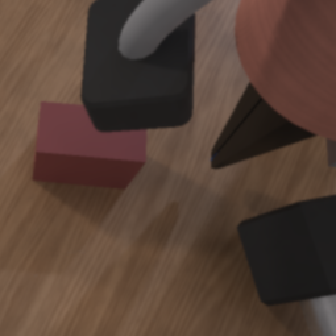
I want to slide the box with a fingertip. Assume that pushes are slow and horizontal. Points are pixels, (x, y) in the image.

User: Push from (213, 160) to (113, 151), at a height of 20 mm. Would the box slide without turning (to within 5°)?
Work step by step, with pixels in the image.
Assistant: In the image, it goes mostly left.
The center of mass is at (85, 148).
The push's line passes through the center of mass.
Pushing left, through the center of mass, slides it with almost no turn.
Answer: Yes
